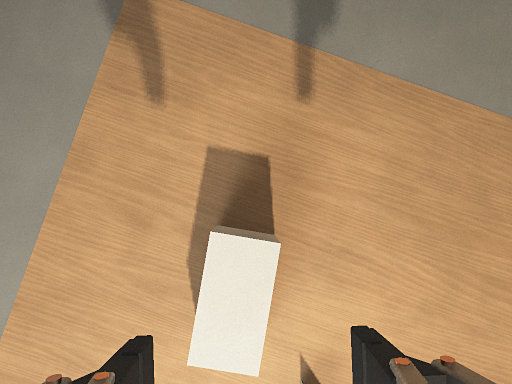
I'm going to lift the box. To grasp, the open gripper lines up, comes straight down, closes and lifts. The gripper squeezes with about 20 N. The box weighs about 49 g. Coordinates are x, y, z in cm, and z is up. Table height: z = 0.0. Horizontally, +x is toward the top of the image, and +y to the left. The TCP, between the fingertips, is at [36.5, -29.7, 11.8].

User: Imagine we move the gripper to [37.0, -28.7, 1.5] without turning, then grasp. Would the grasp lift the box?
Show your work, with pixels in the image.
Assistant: Open fingertips: [181, 287] and [294, 282]
Their height above the table: 1.5 cm
Way in: clear.
The fingers overlap it by 3.4 cm from their tips.
Width at the pads: 5.1 cm
Once gripped, the pads press on it about 10° from head-on.
Weight: about 49 g
Center of mass: [235, 292], 0.3 cm horizontally from the middle of where it's gripped
The pads can hold that.
Answer: Yes.
